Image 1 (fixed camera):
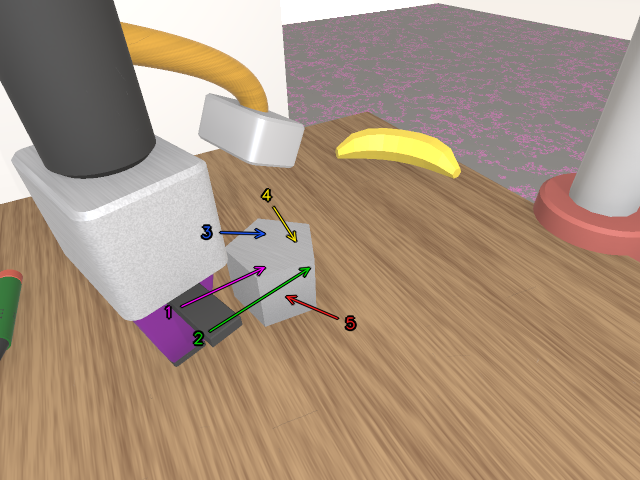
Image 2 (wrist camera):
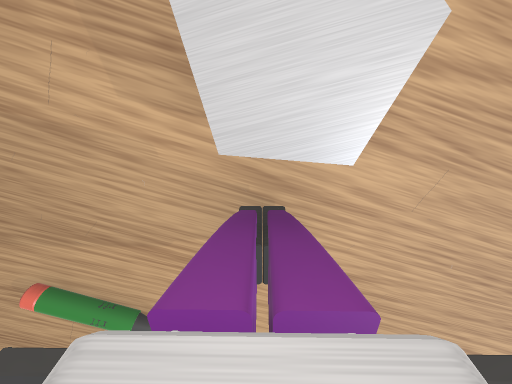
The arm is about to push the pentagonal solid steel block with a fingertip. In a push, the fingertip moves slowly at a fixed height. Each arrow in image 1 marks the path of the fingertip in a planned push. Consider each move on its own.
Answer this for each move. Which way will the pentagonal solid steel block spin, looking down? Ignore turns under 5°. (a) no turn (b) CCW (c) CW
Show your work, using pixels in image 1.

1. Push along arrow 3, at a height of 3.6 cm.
Center of mass: (275, 269)
Path: (220, 232) to (263, 233)
Looking along the push, its line passes 1.9 cm left of the center of mass.
Pushing on the left turns it clockwise.
Answer: c

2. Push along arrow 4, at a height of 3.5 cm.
Center of mass: (275, 269)
Path: (273, 207) to (295, 240)
Looking along the push, its line passes 1.7 cm left of the center of mass.
Pushing on the left turns it clockwise.
Answer: c
